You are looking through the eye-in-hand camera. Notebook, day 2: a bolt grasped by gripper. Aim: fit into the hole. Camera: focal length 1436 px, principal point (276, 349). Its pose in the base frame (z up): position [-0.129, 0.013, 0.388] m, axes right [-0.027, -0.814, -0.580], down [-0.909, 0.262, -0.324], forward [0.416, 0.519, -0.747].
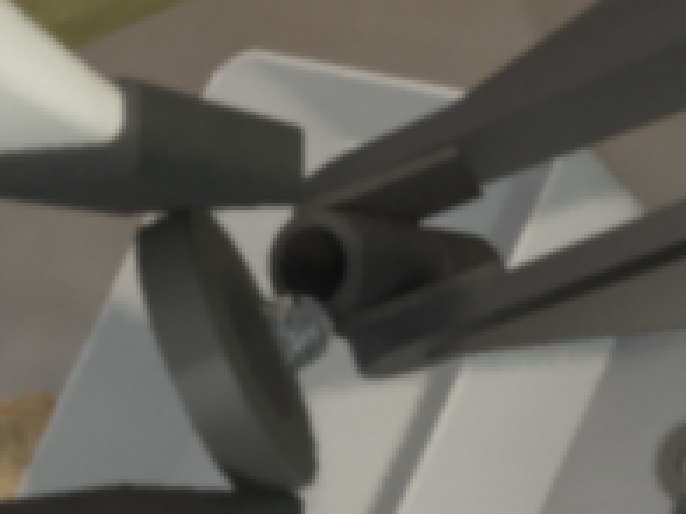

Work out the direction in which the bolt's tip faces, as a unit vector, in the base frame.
[0.46, 0.36, -0.81]
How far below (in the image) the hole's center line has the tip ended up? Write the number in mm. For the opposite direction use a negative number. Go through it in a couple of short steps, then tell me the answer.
Tip at (297, 330), hole at (313, 265)
Gap along the axis ≈ 3.5 mm
Pushed straight in, it lands at (313, 330)
Its miss has a component of 65.8 px down in the image
Scale that way ≈ 8.9 px/mm
Offset = 65.8 / 8.9 = 7.4 mm
So: 7.4
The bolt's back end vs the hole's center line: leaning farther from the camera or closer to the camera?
closer
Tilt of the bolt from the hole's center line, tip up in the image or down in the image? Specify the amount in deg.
up, 2°
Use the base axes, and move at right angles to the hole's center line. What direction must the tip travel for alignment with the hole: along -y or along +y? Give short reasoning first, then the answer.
Move down in the image ≈ -7.4 mm, along [-0.89, 0.33, -0.32]
Move farther from the camera ≈ 0.6 mm, along [0.31, 0.94, 0.11]
y: -7.4 × 0.33 + 0.6 × 0.94 = -1.9 mm
So: -y
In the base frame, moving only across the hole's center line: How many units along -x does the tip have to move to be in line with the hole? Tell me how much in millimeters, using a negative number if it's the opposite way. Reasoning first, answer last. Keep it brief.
Move down in the image ≈ -7.4 mm, along [-0.89, 0.33, -0.32]
Move farther from the camera ≈ 0.6 mm, along [0.31, 0.94, 0.11]
x: -7.4 × -0.89 + 0.6 × 0.31 = 6.8 mm
So: -6.8
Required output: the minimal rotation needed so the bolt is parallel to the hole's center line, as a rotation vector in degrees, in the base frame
[-20, 10, -7]
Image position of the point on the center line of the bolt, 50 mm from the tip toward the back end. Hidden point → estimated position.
(198, 363)
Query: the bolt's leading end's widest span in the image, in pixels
69 px
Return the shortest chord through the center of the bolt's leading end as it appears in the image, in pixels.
68 px
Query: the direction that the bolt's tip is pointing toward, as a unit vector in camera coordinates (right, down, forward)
[0.16, -0.06, 0.98]
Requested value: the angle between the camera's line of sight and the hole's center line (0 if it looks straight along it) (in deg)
31°
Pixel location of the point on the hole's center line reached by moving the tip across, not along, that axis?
(296, 263)
